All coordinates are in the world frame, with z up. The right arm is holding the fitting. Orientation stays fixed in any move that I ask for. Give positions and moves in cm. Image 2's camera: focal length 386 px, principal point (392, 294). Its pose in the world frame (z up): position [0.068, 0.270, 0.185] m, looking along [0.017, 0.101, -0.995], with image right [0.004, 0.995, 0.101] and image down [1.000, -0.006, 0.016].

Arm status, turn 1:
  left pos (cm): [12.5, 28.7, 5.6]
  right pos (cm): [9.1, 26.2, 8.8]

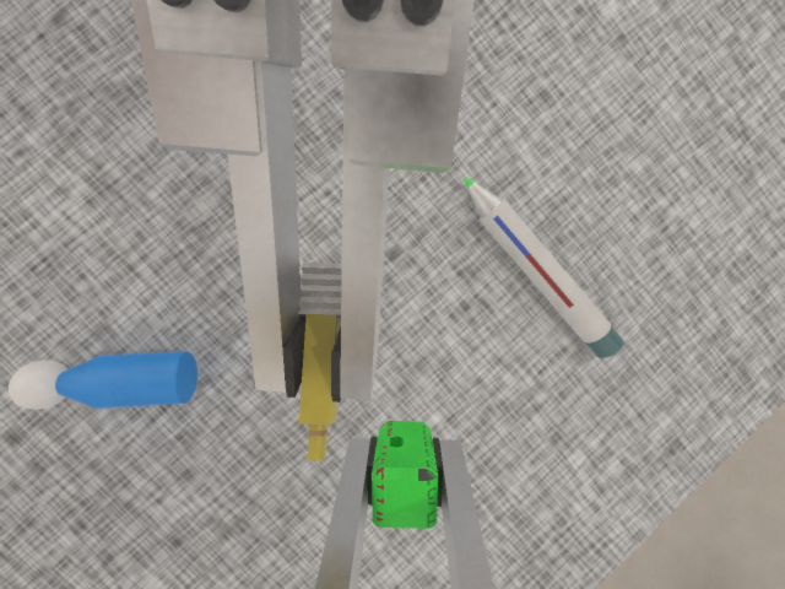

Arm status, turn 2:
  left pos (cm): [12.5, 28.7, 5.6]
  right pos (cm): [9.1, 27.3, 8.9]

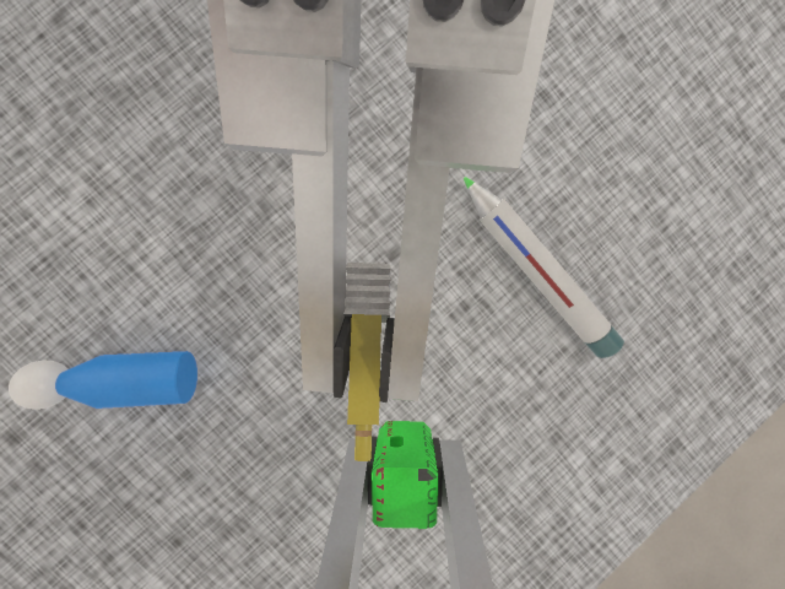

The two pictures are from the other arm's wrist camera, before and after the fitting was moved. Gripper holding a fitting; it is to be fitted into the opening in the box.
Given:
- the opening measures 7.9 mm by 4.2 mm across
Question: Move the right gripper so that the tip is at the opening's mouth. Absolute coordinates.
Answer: [10.0, 28.4, 5.8]
